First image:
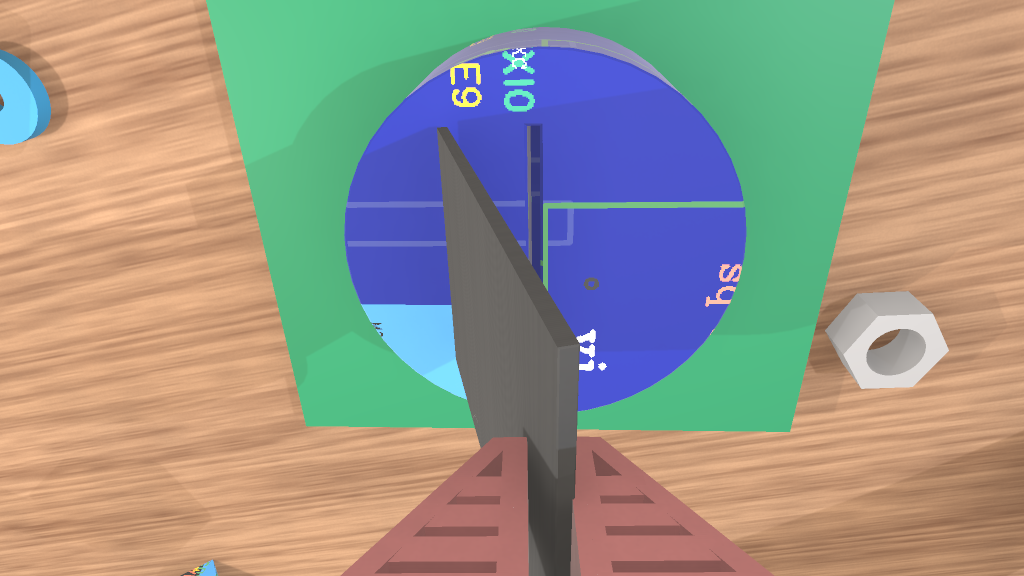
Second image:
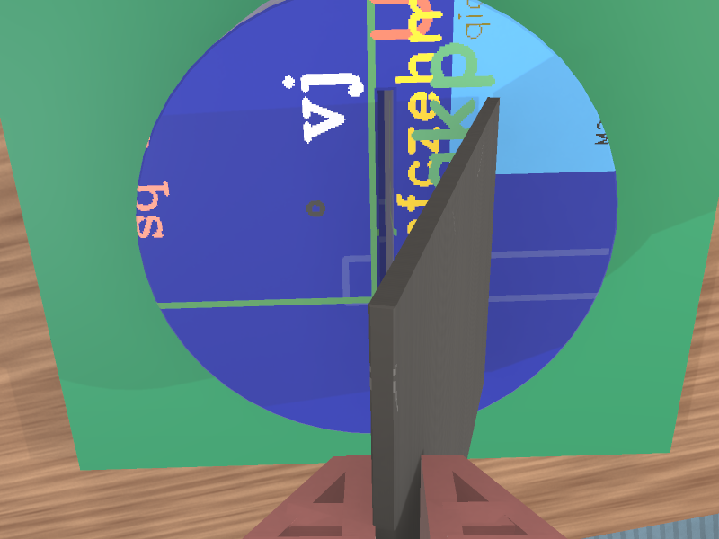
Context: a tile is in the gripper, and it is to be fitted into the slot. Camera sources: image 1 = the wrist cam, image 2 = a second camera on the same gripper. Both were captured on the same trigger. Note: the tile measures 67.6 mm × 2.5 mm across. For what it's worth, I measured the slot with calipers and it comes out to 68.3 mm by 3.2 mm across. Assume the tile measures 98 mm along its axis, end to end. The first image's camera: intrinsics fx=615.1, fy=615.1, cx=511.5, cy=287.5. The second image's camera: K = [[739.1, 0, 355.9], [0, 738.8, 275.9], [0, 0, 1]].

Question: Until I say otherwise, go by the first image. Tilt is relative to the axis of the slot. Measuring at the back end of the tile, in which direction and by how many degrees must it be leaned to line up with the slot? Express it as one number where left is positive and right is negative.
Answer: +16°

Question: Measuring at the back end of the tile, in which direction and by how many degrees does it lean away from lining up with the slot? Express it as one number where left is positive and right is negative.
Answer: -16°

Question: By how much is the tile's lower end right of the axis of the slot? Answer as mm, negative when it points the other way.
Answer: -21.8

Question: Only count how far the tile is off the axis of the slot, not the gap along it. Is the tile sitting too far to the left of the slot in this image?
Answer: Yes
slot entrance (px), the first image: [534, 254]
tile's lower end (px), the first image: [451, 254]
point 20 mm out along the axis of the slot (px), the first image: [533, 289]
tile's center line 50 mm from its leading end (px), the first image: [490, 359]
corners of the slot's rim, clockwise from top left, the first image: [526, 126], [539, 126], [540, 359], [530, 359]
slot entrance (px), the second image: [386, 244]
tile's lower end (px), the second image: [485, 250]
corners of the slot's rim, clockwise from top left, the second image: [377, 91], [393, 90], [394, 373], [381, 374]
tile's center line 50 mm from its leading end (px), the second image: [451, 364]
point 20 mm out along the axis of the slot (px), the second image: [392, 282]
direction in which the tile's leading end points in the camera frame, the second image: [0.26, -0.40, 0.88]
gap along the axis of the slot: 2.3 mm
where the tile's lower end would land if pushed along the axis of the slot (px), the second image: [484, 246]
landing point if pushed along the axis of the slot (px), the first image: [452, 250]
